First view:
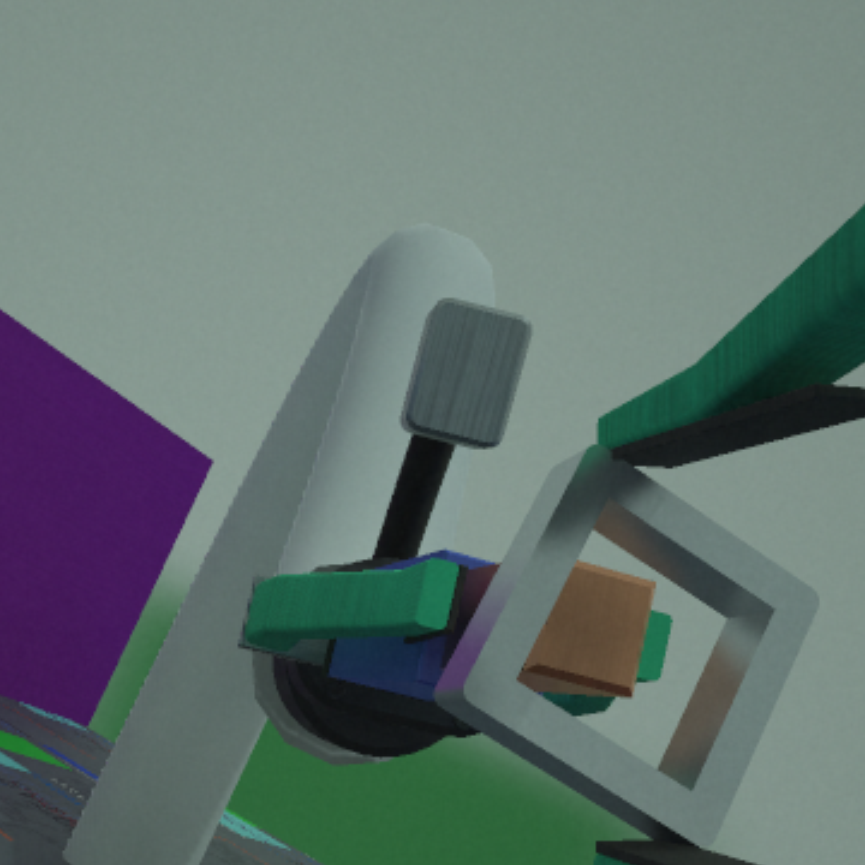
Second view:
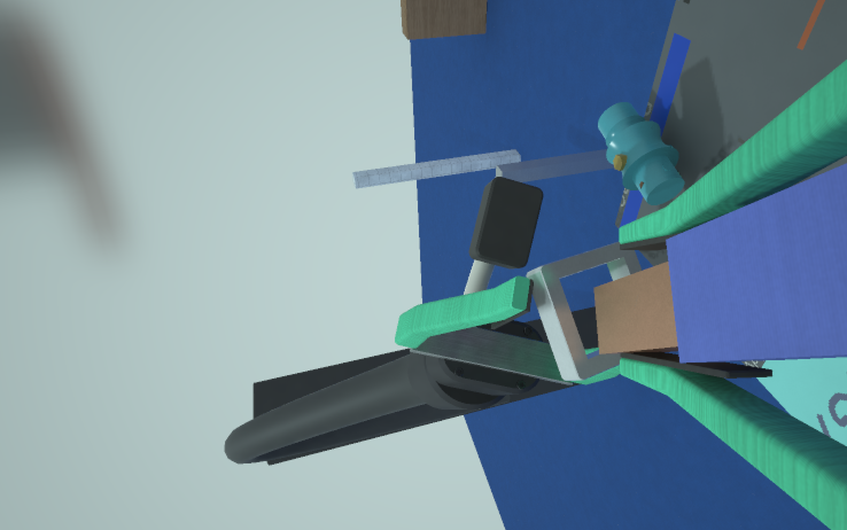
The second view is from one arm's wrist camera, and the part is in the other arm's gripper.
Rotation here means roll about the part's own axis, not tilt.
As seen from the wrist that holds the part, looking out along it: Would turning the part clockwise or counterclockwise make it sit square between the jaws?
counterclockwise
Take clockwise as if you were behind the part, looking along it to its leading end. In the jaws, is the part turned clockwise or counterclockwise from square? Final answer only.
clockwise
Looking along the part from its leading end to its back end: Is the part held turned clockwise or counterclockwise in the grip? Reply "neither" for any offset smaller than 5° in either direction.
counterclockwise
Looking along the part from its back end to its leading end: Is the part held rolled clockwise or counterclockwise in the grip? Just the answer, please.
clockwise
